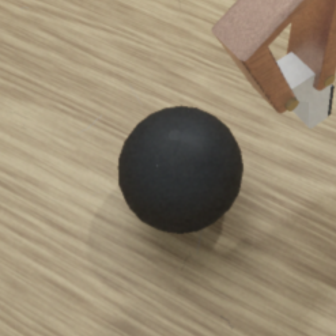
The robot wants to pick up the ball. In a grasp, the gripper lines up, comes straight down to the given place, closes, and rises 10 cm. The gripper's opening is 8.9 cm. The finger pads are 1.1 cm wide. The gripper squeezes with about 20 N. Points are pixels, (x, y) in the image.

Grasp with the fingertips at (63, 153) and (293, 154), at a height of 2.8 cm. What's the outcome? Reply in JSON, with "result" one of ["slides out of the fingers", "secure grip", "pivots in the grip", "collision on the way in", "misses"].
{"result": "secure grip"}
